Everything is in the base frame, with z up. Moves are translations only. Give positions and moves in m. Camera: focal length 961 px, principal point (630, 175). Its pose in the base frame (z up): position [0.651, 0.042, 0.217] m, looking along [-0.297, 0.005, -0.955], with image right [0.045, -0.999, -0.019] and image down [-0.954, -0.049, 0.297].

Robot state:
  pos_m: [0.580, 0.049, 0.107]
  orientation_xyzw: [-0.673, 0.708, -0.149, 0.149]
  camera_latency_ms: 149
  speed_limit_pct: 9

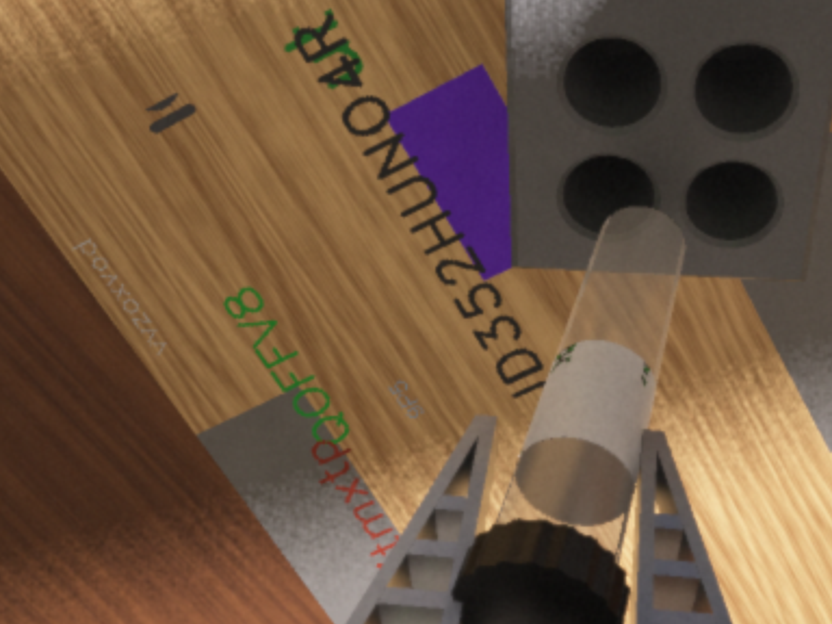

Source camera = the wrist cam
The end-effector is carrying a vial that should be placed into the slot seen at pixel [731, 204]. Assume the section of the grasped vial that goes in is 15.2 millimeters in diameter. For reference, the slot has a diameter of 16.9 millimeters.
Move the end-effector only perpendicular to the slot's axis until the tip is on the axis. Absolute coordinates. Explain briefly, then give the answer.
Now at [0.580, 0.049, 0.107]
Move by [0.003, -0.016, 0.001]
x: 0.580 + 0.003 = 0.583
y: 0.049 - 0.016 = 0.033
z: 0.107 + 0.001 = 0.108
Answer: [0.583, 0.033, 0.108]
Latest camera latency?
149 ms
